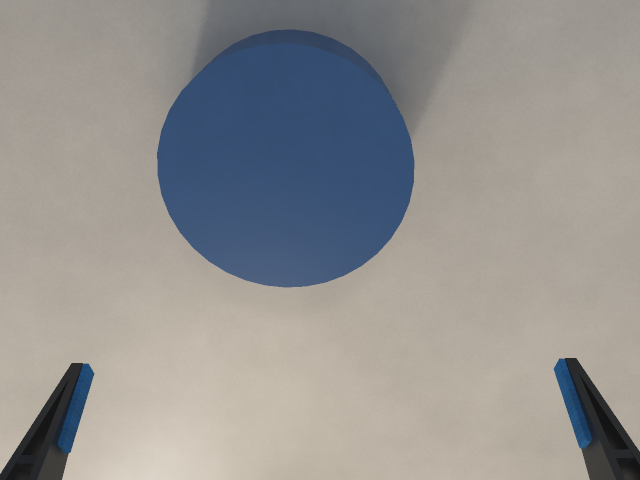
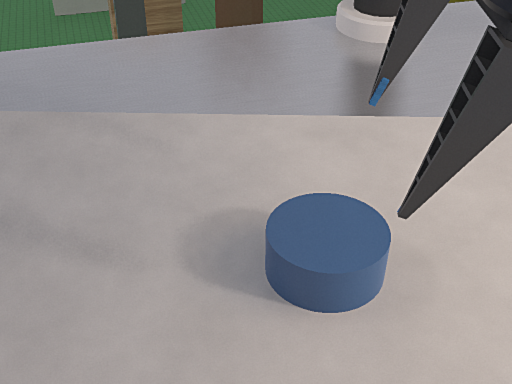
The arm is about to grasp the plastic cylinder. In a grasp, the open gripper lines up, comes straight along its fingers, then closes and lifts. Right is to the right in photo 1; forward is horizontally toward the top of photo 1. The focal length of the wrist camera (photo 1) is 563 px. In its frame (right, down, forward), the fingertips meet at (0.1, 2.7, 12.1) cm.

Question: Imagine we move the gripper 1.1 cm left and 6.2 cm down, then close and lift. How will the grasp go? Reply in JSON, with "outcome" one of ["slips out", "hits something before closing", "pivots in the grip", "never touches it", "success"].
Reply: {"outcome": "slips out"}

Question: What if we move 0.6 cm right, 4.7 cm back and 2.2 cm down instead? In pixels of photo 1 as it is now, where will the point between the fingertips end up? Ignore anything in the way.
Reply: (344, 444)
